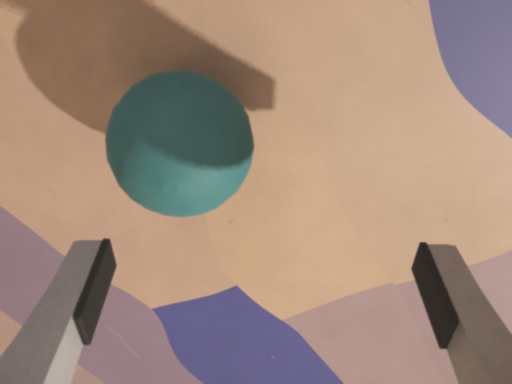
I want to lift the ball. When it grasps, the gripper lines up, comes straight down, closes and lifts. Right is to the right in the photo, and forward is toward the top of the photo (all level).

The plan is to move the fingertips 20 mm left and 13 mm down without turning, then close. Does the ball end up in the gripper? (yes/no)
no

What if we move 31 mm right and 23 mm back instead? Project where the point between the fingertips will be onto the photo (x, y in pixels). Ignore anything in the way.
[384, 317]

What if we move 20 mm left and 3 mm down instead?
[177, 242]

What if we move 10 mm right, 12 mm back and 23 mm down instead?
[298, 223]
